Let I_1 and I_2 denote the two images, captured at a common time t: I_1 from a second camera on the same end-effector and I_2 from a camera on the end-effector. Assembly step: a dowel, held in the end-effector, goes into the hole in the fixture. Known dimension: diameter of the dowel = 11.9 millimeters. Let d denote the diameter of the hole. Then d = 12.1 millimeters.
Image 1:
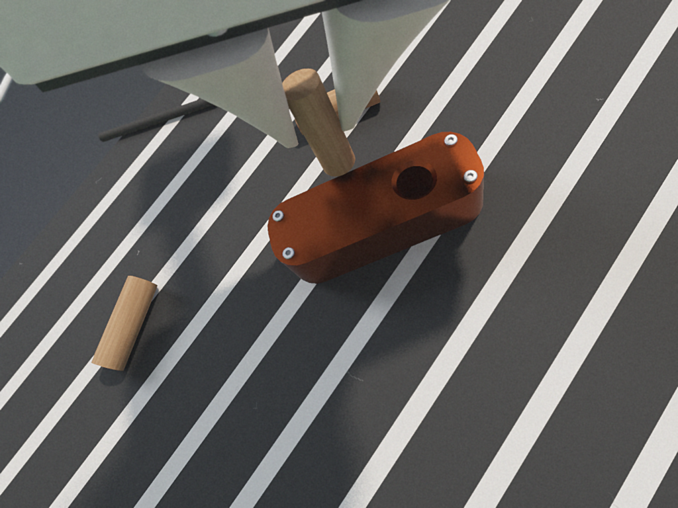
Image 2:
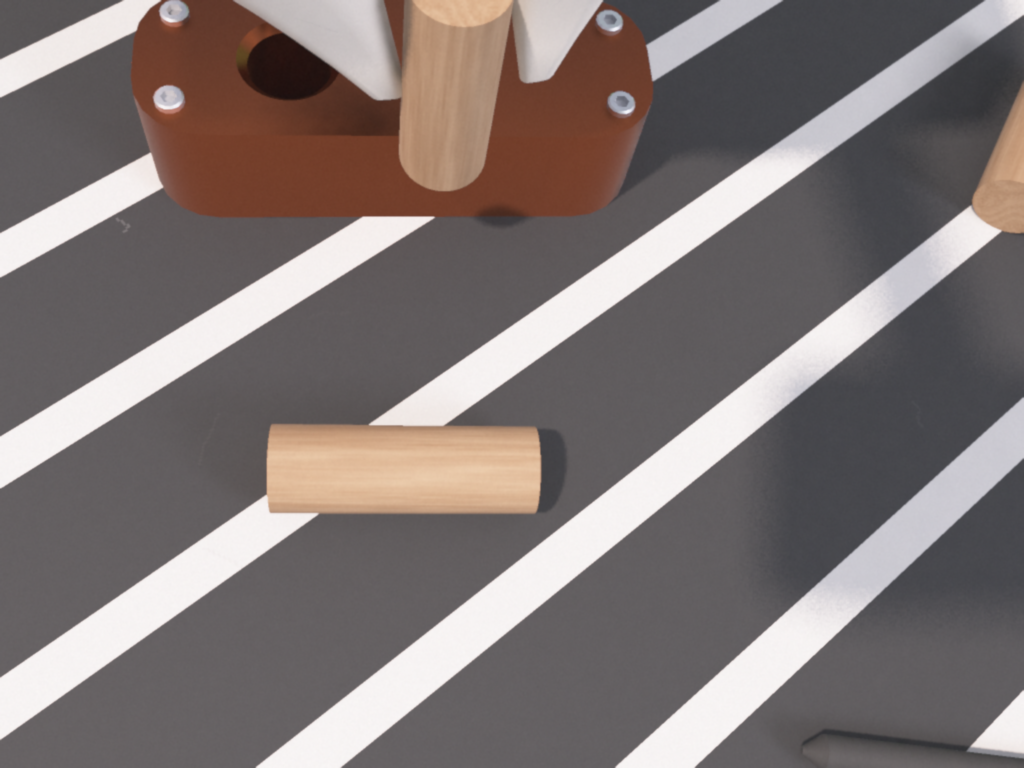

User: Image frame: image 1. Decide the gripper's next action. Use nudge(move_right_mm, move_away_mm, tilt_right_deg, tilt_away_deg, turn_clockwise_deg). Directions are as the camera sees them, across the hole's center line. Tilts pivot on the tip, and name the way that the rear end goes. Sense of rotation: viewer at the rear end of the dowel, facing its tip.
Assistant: nudge(21.2, -17.1, 0, -5, 0)
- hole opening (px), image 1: (413, 179)
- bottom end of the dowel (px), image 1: (338, 162)
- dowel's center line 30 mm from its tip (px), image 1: (306, 98)
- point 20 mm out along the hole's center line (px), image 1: (404, 144)
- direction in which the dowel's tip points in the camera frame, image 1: [0.31, 0.44, 0.85]
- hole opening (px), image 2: (289, 58)
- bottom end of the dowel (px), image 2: (442, 152)
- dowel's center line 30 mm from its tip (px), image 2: (457, 12)
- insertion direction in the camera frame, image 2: [-0.11, 0.41, 0.90]
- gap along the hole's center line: 2 mm
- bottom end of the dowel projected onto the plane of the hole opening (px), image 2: (441, 160)
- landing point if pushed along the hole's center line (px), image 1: (340, 165)

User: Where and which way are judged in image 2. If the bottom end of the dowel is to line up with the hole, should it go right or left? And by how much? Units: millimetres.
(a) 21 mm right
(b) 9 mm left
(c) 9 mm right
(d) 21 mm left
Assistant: d

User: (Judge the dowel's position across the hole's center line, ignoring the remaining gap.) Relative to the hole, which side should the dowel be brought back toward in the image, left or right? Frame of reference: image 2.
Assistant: Left

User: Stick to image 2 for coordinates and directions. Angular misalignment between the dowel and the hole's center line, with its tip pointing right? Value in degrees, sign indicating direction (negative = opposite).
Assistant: 0
